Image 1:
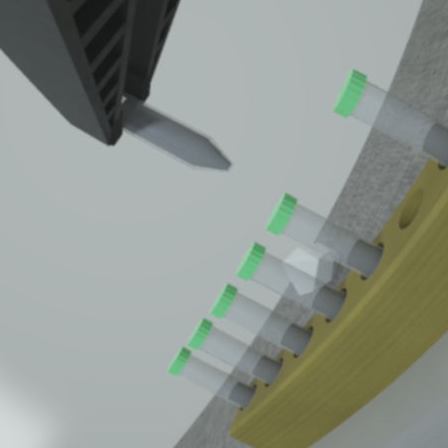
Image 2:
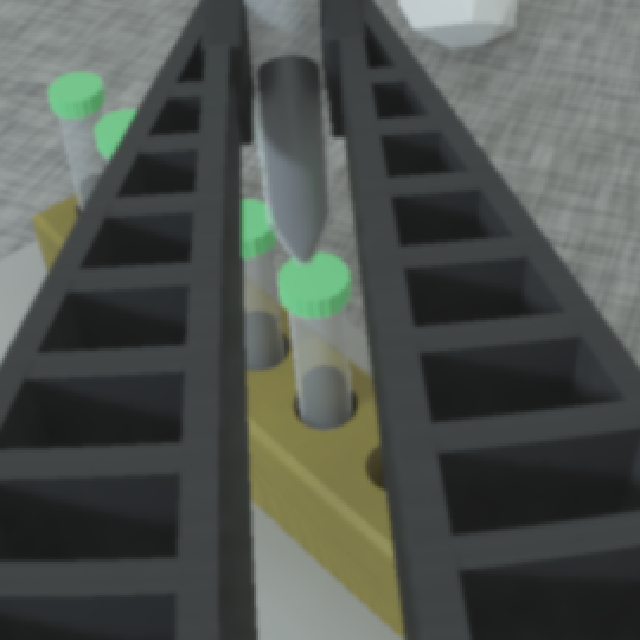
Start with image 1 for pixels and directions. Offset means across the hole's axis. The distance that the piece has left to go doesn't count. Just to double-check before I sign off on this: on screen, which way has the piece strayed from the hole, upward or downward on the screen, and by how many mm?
Downward, 16.1 mm

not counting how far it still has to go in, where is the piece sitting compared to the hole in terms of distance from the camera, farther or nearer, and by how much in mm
nearer, 6.0 mm
